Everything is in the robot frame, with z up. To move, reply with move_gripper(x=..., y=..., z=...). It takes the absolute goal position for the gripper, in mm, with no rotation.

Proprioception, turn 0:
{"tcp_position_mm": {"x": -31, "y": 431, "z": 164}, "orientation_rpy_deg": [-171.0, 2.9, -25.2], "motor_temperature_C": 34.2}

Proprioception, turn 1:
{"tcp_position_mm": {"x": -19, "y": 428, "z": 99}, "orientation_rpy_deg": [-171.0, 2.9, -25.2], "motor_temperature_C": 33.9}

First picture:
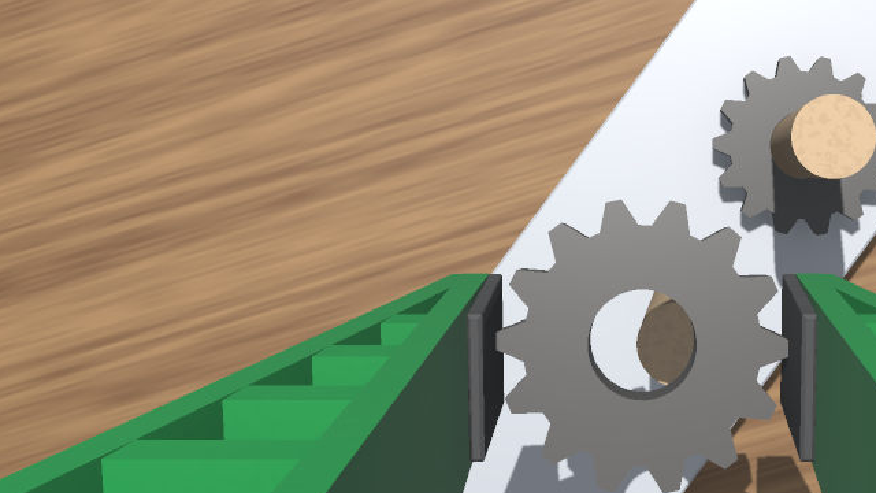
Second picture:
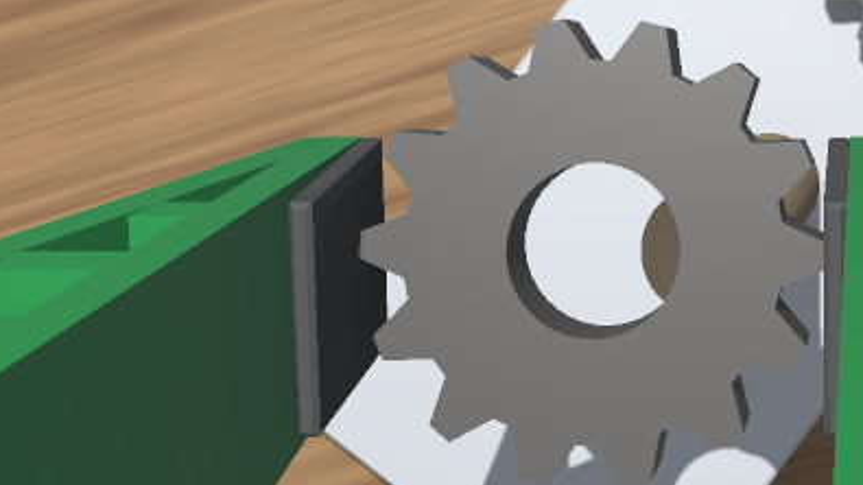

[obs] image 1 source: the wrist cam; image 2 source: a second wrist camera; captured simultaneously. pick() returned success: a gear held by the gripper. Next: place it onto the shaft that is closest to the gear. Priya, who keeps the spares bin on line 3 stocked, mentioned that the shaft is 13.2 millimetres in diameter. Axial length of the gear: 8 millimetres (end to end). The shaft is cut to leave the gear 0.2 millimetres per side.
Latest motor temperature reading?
33.9 C
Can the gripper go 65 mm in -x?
move_gripper(x=-84, y=428, z=99)
